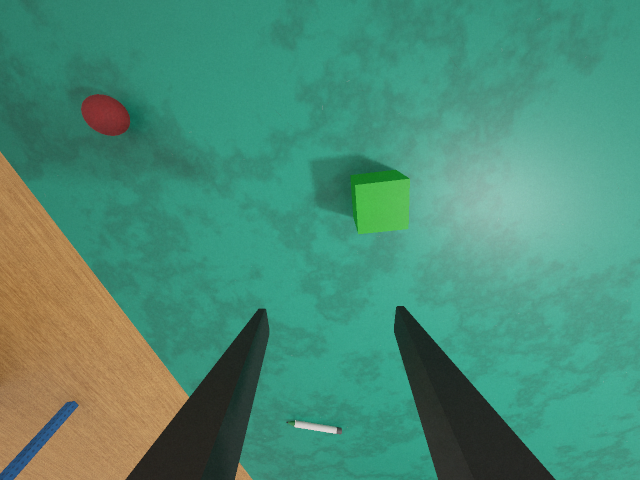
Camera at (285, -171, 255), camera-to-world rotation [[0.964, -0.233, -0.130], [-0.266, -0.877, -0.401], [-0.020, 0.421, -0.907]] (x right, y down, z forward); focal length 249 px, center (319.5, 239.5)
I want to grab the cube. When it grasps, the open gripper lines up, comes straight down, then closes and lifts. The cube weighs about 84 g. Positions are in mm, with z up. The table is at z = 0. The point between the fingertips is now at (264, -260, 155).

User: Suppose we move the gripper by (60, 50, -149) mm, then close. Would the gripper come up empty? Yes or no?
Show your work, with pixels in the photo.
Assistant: Open fingertips: (341, 157) and (411, 154)
Their height above the table: 6 mm
Way in: clear.
Between the pads: nothing. They close 6 mm to the side of it.
Answer: Yes

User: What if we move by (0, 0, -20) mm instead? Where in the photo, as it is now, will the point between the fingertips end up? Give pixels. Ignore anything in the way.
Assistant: (330, 294)

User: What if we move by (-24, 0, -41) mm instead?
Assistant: (295, 283)

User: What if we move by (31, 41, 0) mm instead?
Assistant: (375, 235)

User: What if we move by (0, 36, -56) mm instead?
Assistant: (315, 218)
